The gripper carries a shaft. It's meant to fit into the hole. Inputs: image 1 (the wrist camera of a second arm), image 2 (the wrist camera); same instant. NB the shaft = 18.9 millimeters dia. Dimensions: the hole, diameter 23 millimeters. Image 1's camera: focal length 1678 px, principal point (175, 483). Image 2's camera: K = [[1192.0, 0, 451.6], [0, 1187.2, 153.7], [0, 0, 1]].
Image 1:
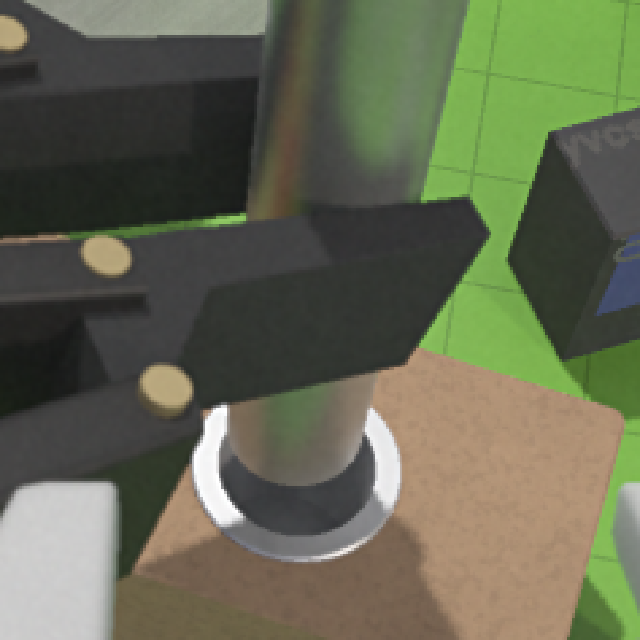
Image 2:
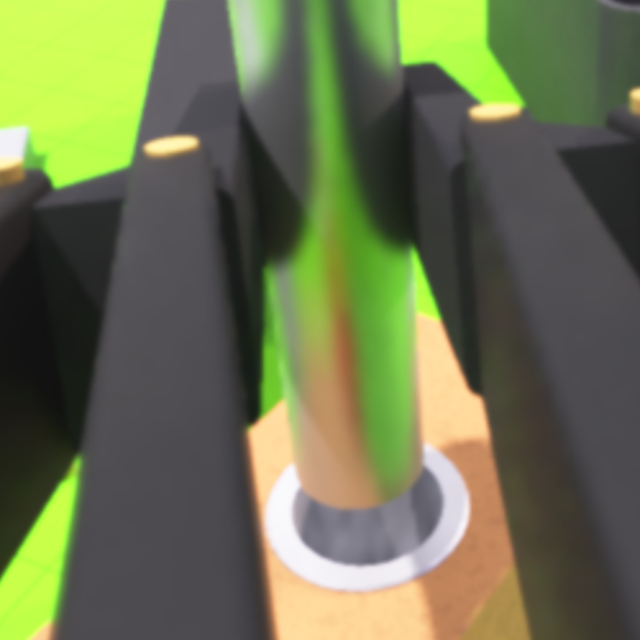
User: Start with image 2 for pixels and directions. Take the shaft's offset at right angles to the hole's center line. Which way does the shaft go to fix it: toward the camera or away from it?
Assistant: Away from the camera, 1.2 mm.

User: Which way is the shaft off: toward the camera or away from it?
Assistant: Toward the camera, 1.2 mm.

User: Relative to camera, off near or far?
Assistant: Near
